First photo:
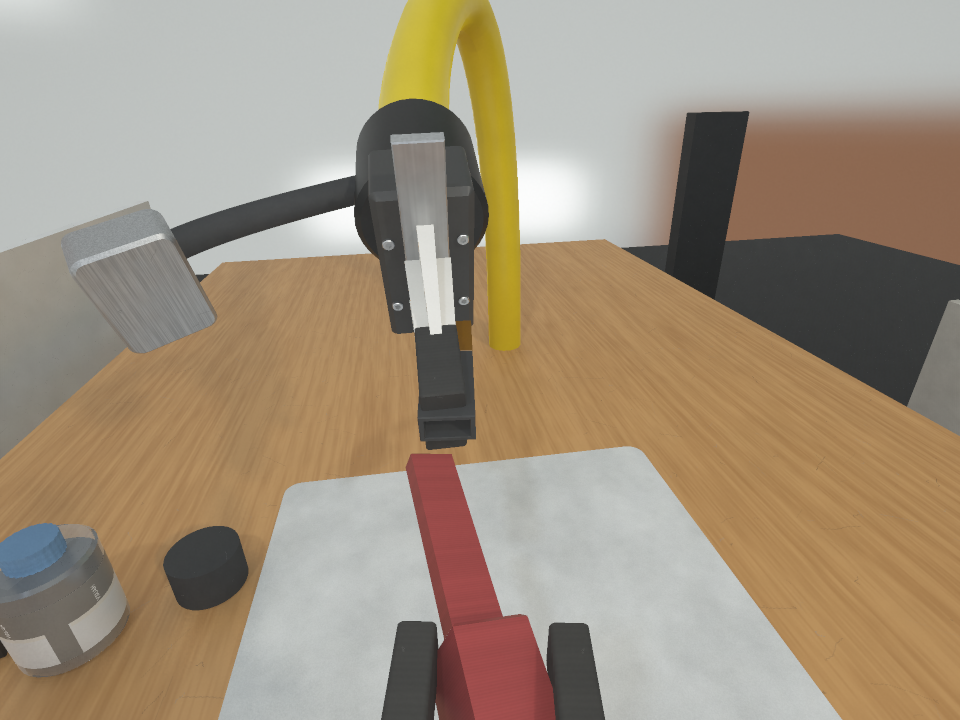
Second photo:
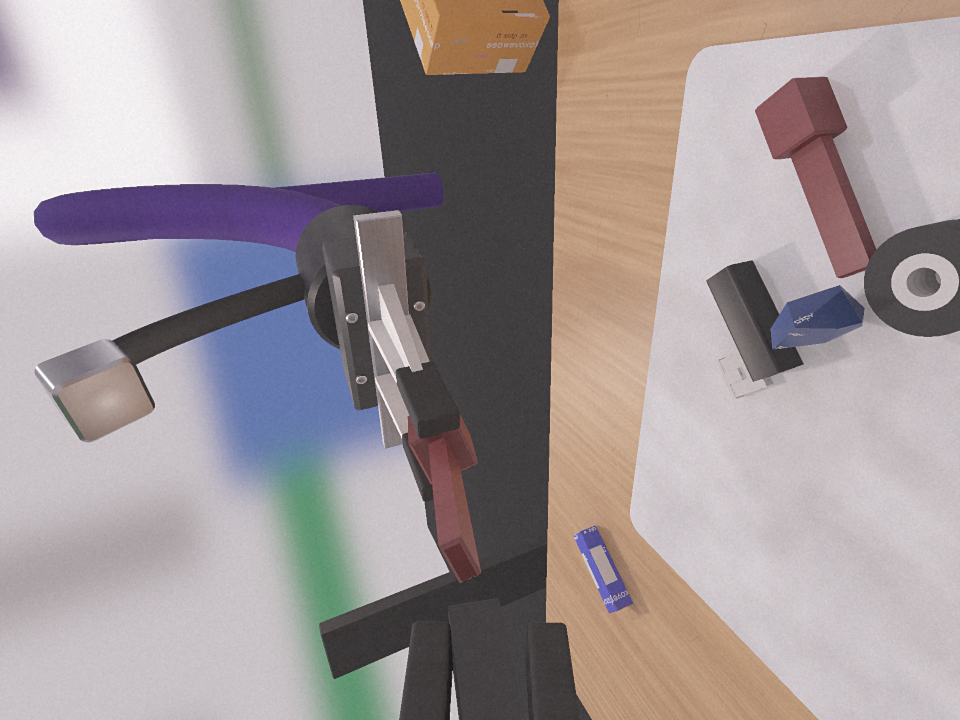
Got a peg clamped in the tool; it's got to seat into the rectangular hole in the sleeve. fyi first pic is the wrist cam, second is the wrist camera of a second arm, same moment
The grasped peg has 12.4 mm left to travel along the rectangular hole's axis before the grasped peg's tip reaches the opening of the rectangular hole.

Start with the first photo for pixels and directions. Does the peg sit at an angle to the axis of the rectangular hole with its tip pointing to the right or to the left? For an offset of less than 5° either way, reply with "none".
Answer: Left
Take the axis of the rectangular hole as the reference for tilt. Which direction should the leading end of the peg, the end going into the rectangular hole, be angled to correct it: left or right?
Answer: right
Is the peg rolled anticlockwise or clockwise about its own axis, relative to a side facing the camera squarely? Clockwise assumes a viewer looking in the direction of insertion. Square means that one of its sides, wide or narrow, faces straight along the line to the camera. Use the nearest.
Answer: Clockwise
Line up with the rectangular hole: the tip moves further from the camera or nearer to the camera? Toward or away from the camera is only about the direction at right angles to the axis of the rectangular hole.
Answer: Further
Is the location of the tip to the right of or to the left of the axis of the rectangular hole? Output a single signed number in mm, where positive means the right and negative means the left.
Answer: -6
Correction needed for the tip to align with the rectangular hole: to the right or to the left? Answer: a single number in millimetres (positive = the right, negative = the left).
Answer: 6
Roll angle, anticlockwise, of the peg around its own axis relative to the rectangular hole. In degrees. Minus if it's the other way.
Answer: -21
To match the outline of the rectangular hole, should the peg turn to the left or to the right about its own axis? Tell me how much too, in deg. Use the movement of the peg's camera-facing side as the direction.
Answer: Left, 21°
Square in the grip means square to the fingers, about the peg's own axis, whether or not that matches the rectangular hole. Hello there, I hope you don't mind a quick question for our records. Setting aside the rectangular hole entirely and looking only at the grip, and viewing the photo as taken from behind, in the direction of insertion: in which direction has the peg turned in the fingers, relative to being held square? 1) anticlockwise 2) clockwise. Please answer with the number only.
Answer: 2
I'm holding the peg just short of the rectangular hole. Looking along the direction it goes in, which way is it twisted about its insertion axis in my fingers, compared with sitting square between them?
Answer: Clockwise
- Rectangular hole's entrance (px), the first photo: (447, 429)
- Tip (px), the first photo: (428, 458)
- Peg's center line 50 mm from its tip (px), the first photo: (473, 625)
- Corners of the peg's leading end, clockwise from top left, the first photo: (412, 453), (447, 453), (443, 462), (408, 462)
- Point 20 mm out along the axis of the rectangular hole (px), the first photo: (446, 480)
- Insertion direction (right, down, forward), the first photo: [-0.04, -0.64, 0.76]
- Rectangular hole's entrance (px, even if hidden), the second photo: (473, 623)
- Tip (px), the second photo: (460, 562)
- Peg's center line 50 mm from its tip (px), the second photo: (444, 458)
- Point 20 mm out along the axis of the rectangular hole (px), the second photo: (461, 549)
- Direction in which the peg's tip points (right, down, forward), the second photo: [0.14, 0.33, -0.93]
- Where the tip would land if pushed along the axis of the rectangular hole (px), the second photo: (468, 610)
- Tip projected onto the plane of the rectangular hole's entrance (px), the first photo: (429, 427)
